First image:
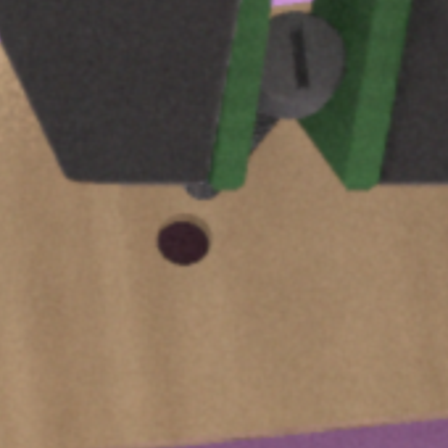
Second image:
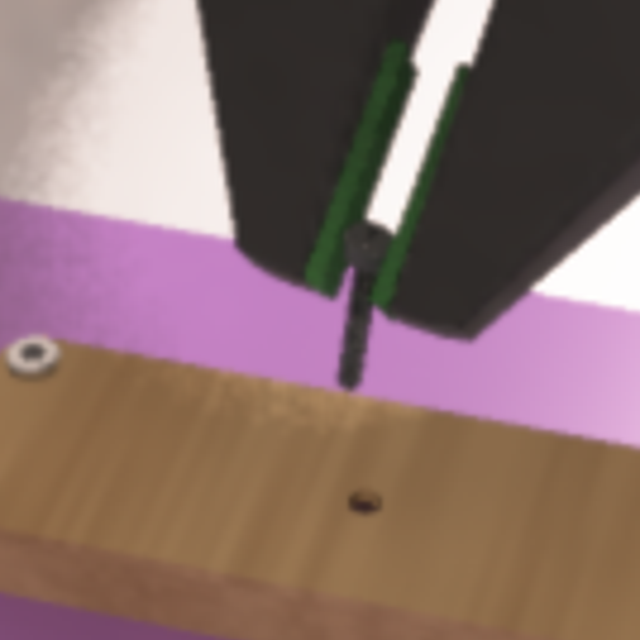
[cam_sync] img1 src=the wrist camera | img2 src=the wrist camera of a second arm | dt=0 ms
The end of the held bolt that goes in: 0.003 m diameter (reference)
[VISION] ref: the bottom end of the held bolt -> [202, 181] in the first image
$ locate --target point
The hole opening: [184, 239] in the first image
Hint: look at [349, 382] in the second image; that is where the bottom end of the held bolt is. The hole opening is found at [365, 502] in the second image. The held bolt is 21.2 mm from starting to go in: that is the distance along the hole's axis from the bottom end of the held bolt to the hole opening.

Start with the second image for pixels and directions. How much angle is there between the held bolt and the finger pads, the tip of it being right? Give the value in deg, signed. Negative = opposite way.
0
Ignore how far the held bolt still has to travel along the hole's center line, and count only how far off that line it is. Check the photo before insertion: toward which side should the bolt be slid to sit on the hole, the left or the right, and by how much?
The right, 1.6 mm
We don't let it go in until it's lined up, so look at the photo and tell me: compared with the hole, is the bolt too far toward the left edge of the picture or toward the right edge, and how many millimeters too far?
Toward the left edge, 1.6 mm
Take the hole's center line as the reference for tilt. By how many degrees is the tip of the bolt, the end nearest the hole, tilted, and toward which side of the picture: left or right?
7° to the left
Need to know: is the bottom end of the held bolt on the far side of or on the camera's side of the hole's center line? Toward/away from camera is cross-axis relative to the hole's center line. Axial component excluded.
camera's side
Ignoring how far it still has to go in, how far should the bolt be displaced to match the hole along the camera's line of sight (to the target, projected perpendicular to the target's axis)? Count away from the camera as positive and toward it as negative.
+1.9 mm
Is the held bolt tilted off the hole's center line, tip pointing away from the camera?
yes
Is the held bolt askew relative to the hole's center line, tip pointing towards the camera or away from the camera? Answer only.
away
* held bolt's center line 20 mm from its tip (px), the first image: [286, 72]
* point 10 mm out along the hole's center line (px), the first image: [196, 199]
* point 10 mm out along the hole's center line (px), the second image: [364, 441]
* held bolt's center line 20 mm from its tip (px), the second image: [368, 253]
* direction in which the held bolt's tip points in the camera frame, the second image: [-0.12, 0.60, 0.79]
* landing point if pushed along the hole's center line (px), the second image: [352, 513]
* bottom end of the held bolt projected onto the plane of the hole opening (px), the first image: [175, 269]
